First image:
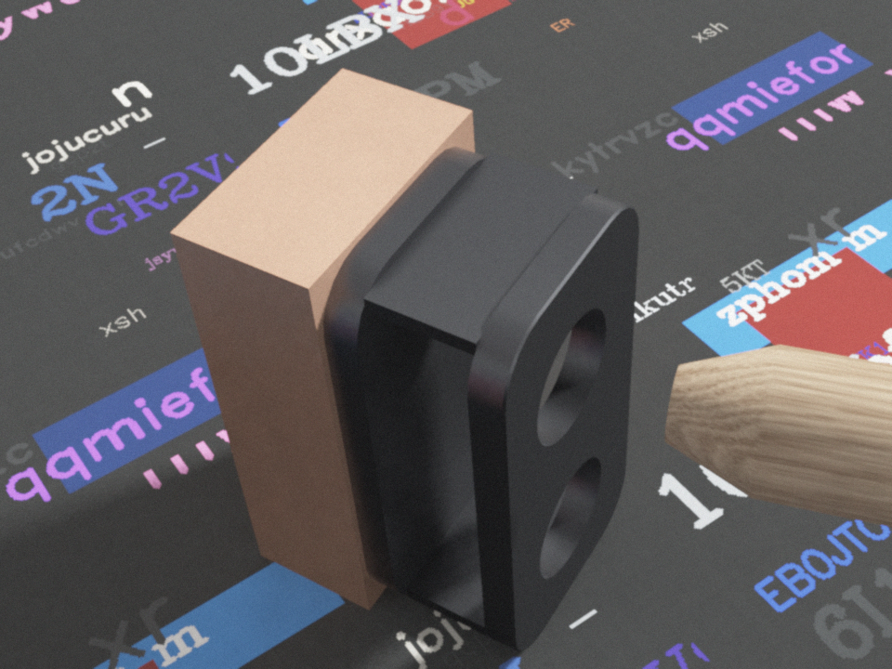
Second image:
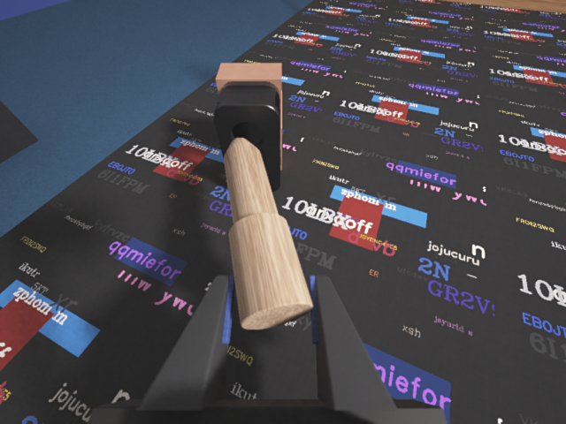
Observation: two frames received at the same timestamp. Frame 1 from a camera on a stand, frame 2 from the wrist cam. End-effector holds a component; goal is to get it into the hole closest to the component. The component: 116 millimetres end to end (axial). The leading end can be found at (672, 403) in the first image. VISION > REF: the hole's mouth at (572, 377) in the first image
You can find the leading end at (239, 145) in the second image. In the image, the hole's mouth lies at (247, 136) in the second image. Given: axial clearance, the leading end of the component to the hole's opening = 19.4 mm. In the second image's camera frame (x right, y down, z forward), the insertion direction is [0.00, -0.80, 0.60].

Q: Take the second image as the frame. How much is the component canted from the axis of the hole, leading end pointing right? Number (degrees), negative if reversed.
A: -13.4
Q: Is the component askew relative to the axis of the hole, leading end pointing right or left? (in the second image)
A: Left
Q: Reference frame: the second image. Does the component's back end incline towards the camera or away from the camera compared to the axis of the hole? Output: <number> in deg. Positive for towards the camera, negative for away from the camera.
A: +3.5
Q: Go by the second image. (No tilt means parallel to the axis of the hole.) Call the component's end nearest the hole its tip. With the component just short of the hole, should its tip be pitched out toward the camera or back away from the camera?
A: Out toward the camera
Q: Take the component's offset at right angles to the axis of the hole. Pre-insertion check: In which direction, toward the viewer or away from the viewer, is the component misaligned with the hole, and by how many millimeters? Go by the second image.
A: Toward the viewer, 6.1 mm
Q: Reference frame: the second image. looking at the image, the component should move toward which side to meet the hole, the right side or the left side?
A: the right side
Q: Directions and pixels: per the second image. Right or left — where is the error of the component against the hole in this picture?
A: Left
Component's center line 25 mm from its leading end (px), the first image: (832, 434)
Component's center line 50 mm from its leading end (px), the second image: (251, 199)
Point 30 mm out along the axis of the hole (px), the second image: (243, 163)
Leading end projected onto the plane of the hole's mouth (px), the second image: (242, 128)
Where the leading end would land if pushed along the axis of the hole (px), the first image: (565, 361)
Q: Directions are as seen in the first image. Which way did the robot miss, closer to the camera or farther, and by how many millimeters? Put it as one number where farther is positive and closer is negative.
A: -7.2 mm
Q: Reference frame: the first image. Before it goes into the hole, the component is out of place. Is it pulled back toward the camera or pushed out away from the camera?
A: Pulled back
